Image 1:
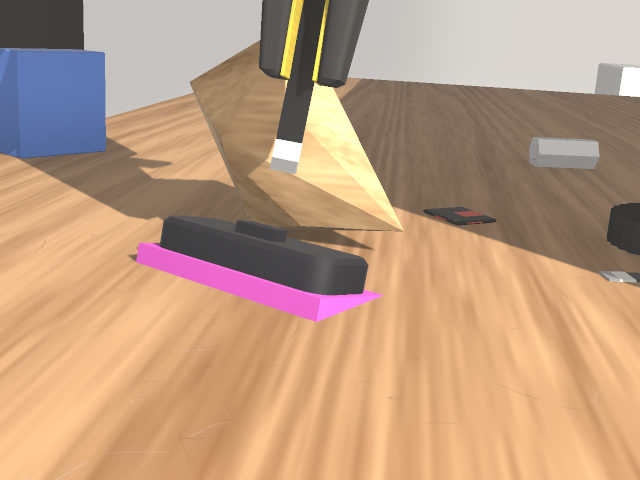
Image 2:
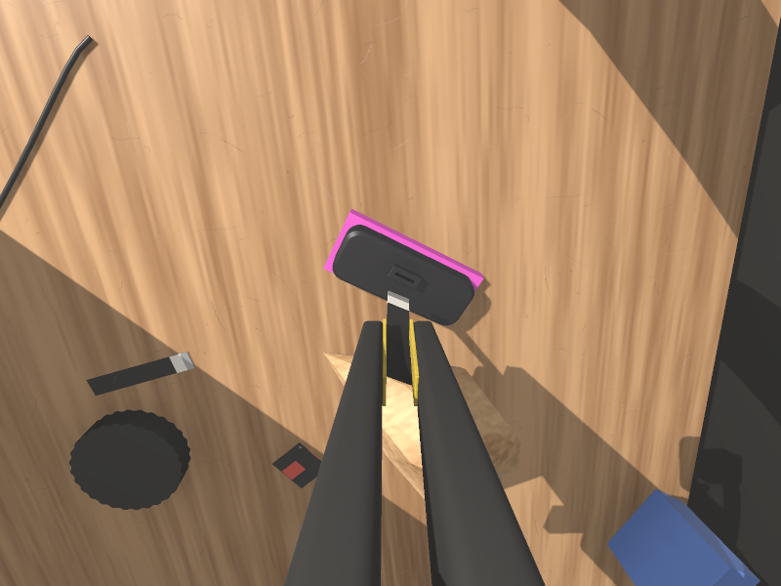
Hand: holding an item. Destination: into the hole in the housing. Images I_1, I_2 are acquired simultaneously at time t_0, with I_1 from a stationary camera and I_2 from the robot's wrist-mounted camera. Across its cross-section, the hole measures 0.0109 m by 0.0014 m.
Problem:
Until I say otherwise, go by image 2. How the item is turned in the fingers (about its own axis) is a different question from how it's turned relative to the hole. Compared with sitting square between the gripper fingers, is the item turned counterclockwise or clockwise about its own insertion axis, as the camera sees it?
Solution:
Clockwise

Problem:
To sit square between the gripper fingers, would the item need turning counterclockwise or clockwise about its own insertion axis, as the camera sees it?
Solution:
Counterclockwise

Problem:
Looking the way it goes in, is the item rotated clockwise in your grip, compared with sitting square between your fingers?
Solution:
Yes

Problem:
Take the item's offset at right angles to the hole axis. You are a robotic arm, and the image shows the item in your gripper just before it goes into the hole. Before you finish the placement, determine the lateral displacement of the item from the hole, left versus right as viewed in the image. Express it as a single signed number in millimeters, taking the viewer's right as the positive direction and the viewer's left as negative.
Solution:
-4 mm

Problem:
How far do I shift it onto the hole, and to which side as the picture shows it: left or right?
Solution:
4 mm to the right
